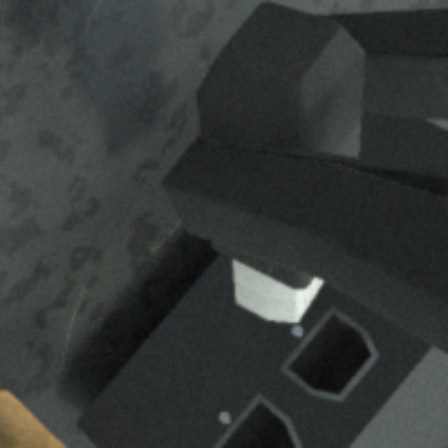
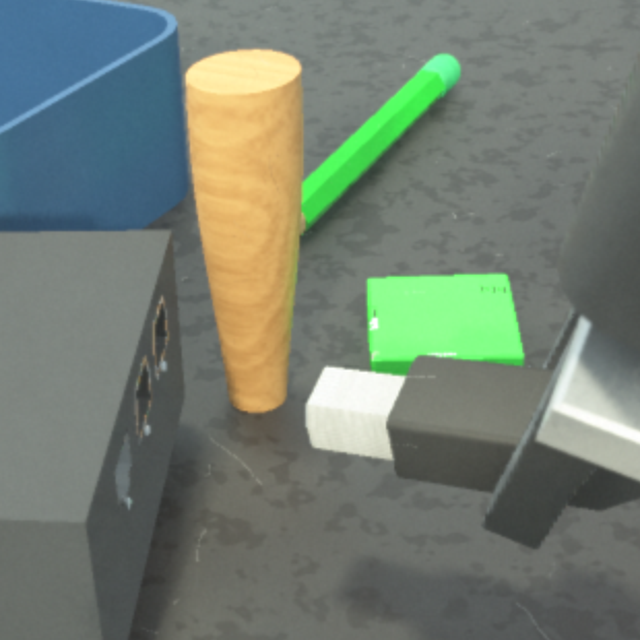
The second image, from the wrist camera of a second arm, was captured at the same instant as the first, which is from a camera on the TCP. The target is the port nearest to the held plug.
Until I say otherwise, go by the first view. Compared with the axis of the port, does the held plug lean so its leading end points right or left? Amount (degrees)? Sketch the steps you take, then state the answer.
Leading end at (283, 288)
50 mm back along its center line: (279, 74)
If it were straight, that would be at (168, 143)
The difference has a component of 122.0 px right
At about 7.96 px/mm, that's 122.0 / 7.96 = 15.3 mm
Its back end leans asin(15.3 / 50) = 18° that way, so its leading end points left
Final answer: 18° left
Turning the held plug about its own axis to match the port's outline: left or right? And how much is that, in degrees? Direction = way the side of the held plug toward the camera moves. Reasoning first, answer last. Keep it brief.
Across its leading end, its midline runs from (256, 274) to (311, 302)
Matched to the port, that would run from (260, 270) to (307, 306)
So it's rolled about 13° right
Final answer: 13° left
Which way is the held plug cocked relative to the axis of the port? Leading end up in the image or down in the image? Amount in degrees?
7° down
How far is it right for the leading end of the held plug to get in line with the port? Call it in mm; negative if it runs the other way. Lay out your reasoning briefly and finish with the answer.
Leading end at (283, 288), port at (332, 357)
Gap along the axis ≈ 32.4 mm
Pushed straight in, it lands at (335, 353)
Its miss has a component of 3.6 px right
Scale that way ≈ 5.68 px/mm
Offset = 3.6 / 5.68 = 0.6 mm
Final answer: -0.6
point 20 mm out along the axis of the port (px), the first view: (301, 319)
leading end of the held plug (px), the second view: (320, 402)
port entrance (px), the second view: (142, 397)
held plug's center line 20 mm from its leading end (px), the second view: (429, 418)
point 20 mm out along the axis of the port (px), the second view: (251, 398)
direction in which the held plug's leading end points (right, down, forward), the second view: [-0.85, -0.16, 0.50]
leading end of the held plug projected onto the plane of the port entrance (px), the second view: (142, 400)
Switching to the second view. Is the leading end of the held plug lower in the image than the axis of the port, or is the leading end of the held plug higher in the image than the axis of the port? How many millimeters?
0.5 mm lower
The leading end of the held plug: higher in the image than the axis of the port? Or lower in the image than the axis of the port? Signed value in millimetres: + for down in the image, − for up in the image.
0.5
